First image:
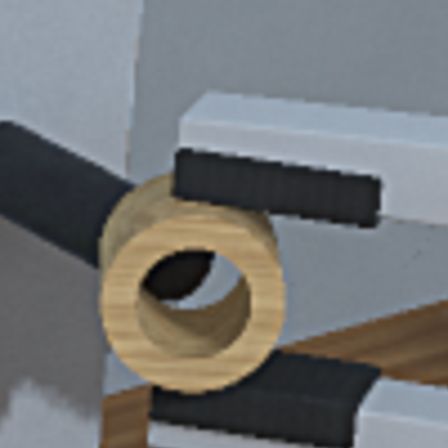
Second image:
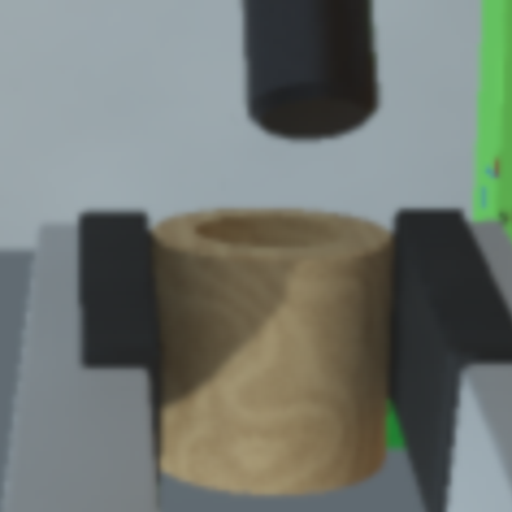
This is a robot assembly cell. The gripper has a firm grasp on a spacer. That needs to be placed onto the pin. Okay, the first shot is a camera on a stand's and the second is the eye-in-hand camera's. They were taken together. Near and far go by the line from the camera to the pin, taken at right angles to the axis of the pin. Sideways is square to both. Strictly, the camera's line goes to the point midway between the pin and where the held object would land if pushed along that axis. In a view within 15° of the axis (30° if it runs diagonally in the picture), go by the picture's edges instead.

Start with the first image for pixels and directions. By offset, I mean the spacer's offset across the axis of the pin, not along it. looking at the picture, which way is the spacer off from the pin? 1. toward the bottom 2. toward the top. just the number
2

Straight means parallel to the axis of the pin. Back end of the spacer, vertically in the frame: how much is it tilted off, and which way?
14°, down

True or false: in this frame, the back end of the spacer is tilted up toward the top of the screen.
False

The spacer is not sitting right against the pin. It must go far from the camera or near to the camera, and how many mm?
Far from the camera, by 5.7 mm.

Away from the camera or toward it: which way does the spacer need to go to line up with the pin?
away

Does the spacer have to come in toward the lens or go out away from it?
out

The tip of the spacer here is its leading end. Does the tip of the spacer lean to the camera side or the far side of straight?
It leans to the far side, by 29°.

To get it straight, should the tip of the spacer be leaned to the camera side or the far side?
Lean it 29° to the camera side.

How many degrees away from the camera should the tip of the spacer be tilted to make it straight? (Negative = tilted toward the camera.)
-29°
